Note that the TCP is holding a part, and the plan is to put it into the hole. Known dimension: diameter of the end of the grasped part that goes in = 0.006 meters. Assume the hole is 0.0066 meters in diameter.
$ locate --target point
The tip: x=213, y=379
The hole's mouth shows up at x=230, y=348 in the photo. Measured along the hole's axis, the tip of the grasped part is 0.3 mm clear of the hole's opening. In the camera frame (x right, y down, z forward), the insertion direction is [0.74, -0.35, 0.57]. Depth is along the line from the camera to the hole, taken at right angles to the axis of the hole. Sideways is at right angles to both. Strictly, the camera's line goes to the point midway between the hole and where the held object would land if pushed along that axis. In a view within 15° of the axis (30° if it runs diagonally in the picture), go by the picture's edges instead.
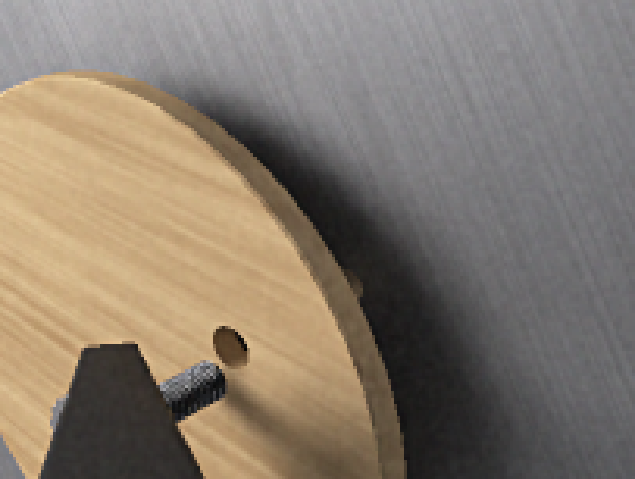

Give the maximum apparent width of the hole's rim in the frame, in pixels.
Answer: 49

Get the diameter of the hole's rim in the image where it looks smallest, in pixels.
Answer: 30

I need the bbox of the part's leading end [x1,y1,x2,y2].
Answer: [198, 360, 228, 397]

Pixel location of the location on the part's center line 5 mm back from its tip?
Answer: x=188, y=392

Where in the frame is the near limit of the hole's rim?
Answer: x=243, y=339

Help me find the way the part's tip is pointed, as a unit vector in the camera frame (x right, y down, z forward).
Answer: [0.76, -0.30, 0.57]

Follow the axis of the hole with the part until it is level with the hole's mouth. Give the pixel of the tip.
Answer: x=214, y=378

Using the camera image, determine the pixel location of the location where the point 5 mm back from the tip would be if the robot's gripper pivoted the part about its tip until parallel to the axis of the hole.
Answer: x=189, y=394

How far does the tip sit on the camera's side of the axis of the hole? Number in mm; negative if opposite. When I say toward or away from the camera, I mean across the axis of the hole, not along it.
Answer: -6.6

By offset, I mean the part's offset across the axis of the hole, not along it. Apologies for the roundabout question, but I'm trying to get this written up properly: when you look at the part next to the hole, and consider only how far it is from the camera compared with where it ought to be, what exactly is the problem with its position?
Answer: It's too far from the camera
